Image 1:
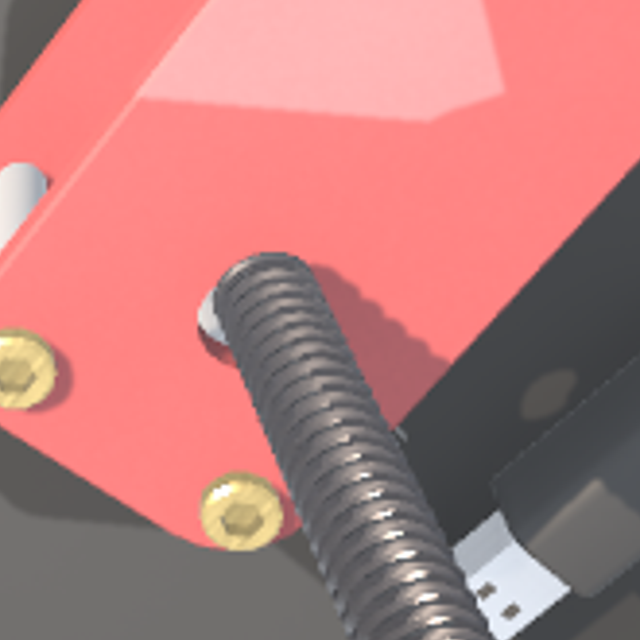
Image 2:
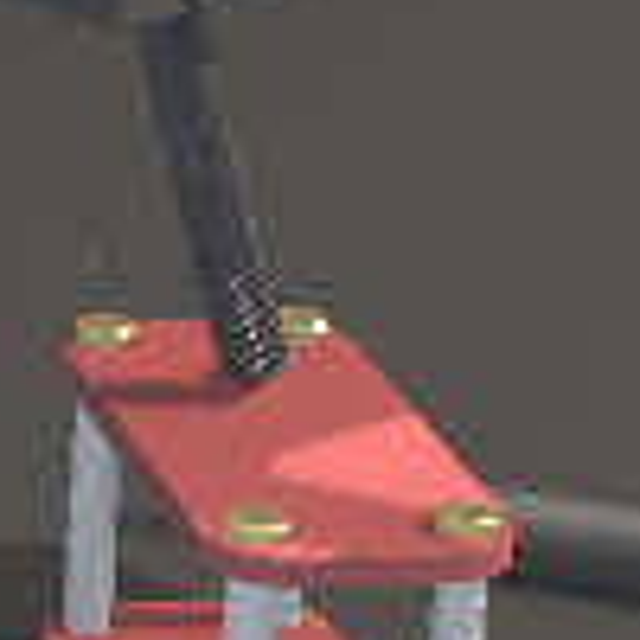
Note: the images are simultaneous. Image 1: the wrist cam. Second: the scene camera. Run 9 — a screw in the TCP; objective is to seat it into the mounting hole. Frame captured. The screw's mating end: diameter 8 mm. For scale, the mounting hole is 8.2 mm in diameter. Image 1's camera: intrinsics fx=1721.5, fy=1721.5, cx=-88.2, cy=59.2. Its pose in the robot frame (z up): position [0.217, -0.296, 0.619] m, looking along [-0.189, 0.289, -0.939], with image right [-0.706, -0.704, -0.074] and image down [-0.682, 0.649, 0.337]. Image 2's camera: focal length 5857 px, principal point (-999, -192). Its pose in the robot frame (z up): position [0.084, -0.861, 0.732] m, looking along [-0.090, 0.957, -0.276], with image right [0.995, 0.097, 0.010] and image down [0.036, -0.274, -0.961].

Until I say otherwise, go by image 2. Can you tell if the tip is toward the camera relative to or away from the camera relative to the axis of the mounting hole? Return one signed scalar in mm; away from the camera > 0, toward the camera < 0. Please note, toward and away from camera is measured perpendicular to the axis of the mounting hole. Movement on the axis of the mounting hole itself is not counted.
-2.8
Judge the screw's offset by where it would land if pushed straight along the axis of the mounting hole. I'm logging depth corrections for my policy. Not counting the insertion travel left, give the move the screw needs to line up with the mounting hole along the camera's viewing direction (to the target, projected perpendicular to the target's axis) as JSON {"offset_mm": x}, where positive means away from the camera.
{"offset_mm": 2.8}
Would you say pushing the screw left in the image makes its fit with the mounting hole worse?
No
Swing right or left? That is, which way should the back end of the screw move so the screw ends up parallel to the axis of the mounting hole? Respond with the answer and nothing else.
right
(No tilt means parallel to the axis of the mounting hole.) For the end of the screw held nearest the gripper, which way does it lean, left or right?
left
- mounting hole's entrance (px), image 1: (251, 322)
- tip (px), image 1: (262, 290)
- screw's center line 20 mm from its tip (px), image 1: (352, 489)
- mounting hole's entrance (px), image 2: (223, 381)
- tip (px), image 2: (255, 369)
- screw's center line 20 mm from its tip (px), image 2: (213, 196)
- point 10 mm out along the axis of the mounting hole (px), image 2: (229, 294)
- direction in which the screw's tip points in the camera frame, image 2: [0.27, 0.94, 0.23]
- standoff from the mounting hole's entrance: 2.8 mm
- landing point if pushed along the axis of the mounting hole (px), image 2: (253, 393)
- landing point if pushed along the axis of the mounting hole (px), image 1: (258, 273)
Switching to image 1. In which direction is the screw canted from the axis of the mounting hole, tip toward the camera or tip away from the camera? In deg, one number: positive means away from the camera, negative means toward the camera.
-15
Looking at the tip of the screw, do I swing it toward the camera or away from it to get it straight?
Away
